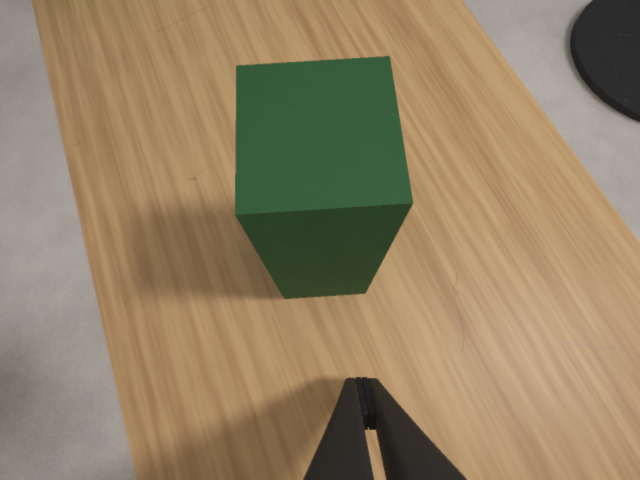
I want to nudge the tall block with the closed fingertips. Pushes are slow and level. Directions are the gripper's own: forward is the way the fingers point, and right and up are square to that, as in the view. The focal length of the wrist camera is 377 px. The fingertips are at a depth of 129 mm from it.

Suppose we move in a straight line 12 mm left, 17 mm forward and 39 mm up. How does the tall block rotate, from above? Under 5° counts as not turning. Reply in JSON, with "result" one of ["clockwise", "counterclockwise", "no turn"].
{"result": "no turn"}

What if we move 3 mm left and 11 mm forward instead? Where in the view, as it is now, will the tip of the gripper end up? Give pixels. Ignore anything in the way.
(350, 369)

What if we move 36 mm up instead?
(362, 279)
